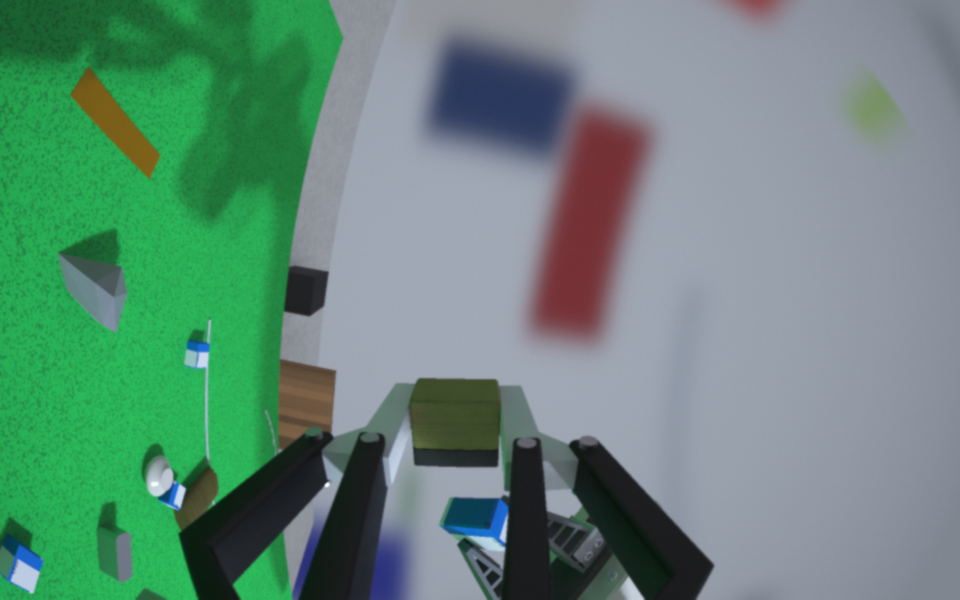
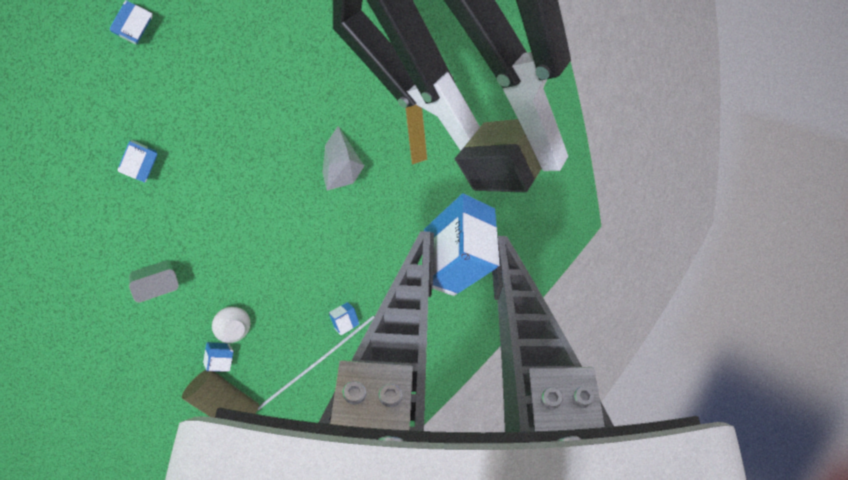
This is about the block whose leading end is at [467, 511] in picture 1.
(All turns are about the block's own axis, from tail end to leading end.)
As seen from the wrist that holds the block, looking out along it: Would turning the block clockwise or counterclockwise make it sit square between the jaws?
counterclockwise

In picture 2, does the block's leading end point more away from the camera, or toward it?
away

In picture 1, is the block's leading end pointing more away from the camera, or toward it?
toward

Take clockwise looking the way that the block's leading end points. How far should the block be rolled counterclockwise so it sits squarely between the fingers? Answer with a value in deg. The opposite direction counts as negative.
30

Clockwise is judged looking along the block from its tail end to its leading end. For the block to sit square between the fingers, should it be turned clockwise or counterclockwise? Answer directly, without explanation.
counterclockwise

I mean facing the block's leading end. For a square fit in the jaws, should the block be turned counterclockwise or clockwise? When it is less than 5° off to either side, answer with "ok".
clockwise
